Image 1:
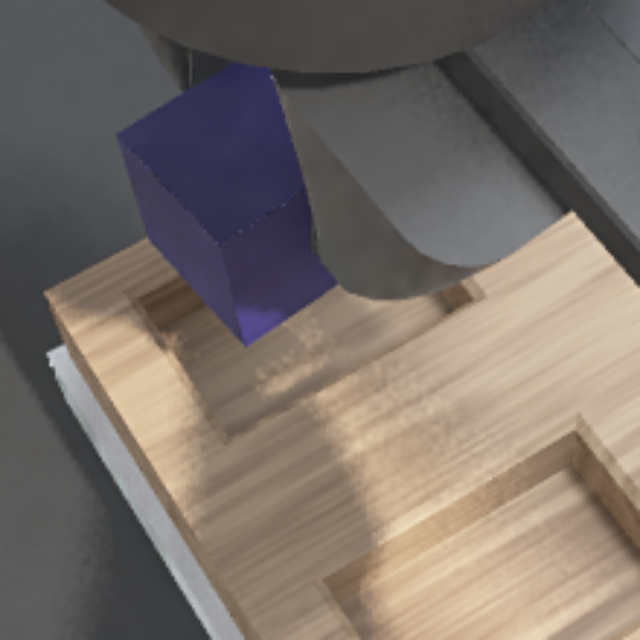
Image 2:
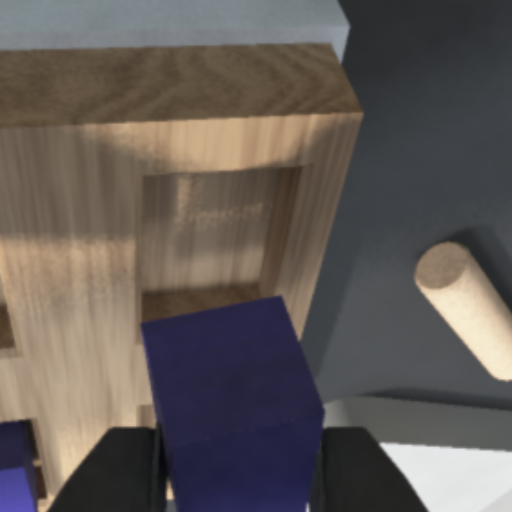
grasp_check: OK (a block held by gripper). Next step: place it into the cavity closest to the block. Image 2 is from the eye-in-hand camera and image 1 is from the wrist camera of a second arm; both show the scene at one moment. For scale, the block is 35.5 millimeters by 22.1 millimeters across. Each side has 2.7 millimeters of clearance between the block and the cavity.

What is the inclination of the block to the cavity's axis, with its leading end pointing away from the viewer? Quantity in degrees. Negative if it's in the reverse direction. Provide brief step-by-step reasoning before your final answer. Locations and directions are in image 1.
If it were straight, the block would be seen about 35° from end-on
It's seen about 37° from end-on
Its tail end leans 37 - 35 = 2° away from the viewer, so its leading end points toward the viewer
Answer: -2

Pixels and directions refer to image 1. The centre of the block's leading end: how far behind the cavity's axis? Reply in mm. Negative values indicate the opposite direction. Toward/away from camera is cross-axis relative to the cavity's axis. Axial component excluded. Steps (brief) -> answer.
Image 1: leading end at (306, 220), cavity at (304, 294)
Image 2: leading end at (214, 375), cavity at (215, 264)
Let g be the gap along the axis, d the offset away from image 1's camera, and s the offset to the right in image 1
s ≈ 2.0 mm
In image 1 it looks 9.5 mm out along the axis: 0.54 g + 0.84 d - 0.01 s = 9.5
In image 2 it looks -5.3 mm across the axis (right is positive): 0.79 d - 0.62 s = -5.3
Solving: g = 25.6 mm, d = -5.1 mm
Answer: -5.1

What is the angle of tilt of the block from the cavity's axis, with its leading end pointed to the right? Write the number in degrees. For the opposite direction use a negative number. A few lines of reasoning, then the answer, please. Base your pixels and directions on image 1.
Leading end at (306, 220)
10 mm back along its center line: (297, 173)
If it were straight, that would be at (299, 175)
The difference has a component of 1.0 px to the left
At about 7.88 px/mm, that's 1.0 / 7.88 = 0.1 mm
Its tail end leans asin(0.1 / 10) = 1° that way, so its leading end points to the right
Answer: 1

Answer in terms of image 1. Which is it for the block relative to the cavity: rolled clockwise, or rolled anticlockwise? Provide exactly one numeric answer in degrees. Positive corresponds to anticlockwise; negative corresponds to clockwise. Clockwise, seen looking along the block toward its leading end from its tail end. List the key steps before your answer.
Across its leading end, its midline runs from (196, 293) to (411, 150)
Matched to the cavity, that would run from (188, 283) to (420, 159)
So it's rolled about 6° anticlockwise
Answer: 6

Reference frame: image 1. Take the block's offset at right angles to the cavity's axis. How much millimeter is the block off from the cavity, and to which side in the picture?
2.0 mm to the right

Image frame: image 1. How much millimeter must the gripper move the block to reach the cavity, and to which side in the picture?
2.0 mm to the left
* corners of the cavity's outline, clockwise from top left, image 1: (135, 293), (374, 166), (474, 294), (227, 433)
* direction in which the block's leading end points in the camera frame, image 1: [0.06, 0.55, 0.83]
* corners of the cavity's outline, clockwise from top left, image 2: (143, 181), (304, 171), (270, 327), (142, 340)
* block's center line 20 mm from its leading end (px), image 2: (244, 475)
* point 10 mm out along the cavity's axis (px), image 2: (226, 304)
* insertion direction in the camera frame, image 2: [-0.22, -0.84, 0.50]
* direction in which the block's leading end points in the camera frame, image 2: [-0.25, -0.84, 0.49]
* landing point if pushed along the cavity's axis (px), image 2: (186, 266)
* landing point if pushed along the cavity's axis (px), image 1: (322, 321)
